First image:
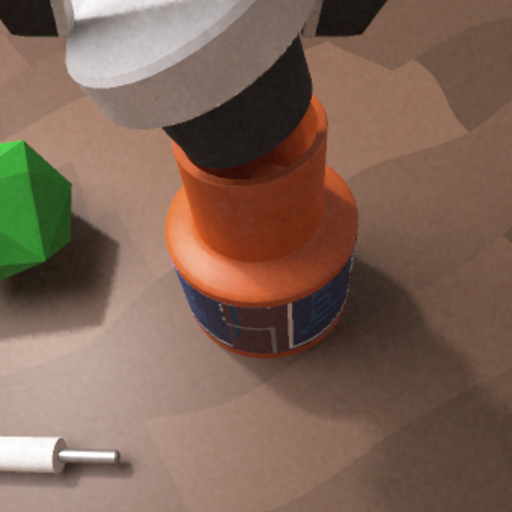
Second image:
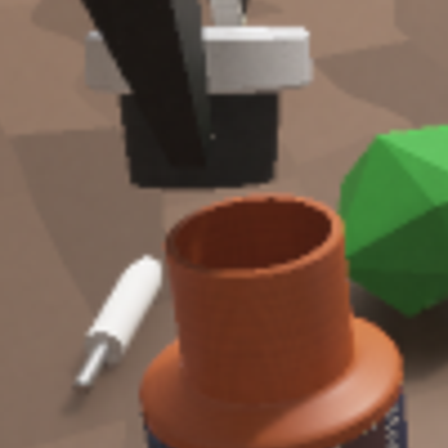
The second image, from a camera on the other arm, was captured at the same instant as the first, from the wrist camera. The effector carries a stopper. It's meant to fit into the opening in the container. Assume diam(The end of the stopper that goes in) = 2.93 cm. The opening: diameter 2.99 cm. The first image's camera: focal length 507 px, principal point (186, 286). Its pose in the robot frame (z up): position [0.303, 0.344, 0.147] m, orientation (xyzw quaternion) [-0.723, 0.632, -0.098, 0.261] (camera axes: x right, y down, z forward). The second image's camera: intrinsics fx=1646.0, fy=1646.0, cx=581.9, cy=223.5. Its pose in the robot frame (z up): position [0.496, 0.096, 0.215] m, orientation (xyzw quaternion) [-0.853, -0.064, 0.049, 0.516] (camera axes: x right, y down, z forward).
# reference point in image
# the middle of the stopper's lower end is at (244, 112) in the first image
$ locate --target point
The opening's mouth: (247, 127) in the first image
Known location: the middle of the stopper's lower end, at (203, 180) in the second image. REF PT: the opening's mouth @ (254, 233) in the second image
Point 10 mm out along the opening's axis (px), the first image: (243, 89)
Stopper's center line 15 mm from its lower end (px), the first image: (207, 48)
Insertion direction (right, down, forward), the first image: [0.19, 0.50, 0.84]
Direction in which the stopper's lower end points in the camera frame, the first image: [0.50, 0.46, 0.73]
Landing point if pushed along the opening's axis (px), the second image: (211, 233)
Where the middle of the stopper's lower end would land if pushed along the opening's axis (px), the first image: (249, 155)
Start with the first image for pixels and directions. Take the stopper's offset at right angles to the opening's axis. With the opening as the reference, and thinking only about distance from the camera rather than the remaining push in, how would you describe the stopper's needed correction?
Further from the camera
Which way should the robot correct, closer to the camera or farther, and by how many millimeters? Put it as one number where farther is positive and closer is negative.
+8.3 mm
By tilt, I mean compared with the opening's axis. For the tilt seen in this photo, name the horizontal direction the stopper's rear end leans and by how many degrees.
Left, 19°
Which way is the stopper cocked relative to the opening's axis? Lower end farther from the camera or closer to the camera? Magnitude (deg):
2° closer
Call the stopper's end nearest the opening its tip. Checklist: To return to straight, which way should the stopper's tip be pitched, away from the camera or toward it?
The tip should be pitched 2° away from the camera.
